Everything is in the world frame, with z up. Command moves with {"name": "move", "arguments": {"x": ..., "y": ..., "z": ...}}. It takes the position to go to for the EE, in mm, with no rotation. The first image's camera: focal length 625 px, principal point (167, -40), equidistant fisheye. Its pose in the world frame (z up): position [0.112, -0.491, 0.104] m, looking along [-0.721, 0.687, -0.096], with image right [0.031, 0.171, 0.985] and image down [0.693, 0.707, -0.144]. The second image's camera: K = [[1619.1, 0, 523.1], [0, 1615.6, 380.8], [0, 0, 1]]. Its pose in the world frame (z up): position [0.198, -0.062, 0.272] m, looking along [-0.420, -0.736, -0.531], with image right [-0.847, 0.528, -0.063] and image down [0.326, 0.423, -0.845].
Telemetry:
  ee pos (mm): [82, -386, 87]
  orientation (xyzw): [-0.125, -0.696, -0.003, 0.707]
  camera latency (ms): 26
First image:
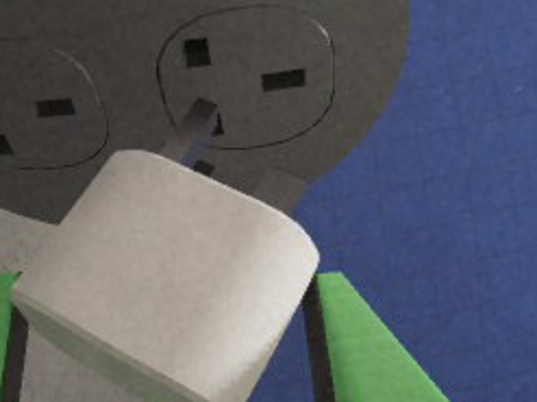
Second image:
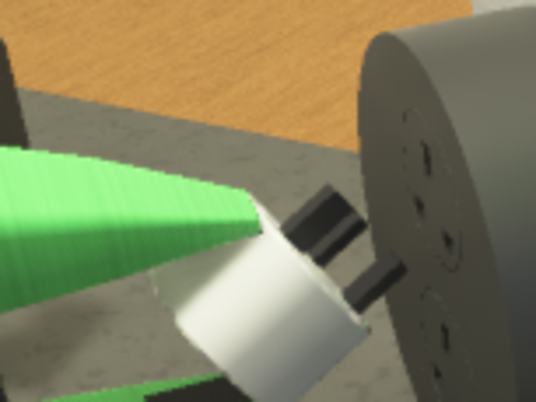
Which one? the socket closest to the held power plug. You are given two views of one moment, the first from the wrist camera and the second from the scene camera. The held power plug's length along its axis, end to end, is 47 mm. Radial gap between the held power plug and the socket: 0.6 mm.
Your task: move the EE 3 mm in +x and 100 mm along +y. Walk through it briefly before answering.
Now at [82, -386, 87]
Move by [3, 100, 0]
x: 82 + 3 = 85
y: -386 + 100 = -286
z: 87 + 0 = 87
Final answer: {"name": "move", "arguments": {"x": 85, "y": -286, "z": 87}}
